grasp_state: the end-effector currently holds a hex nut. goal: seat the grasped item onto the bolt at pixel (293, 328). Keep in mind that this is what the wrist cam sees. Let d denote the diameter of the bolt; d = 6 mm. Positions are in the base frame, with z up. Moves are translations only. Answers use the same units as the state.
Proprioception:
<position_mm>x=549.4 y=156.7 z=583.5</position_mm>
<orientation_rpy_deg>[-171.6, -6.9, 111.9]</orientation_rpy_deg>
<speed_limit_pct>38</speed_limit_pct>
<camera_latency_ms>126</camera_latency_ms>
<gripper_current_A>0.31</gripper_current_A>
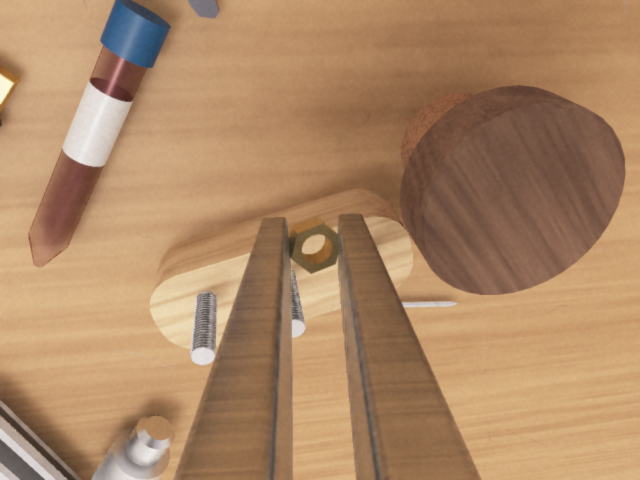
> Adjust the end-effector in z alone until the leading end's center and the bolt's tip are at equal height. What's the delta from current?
x=0.0 y=0.0 z=-1.1
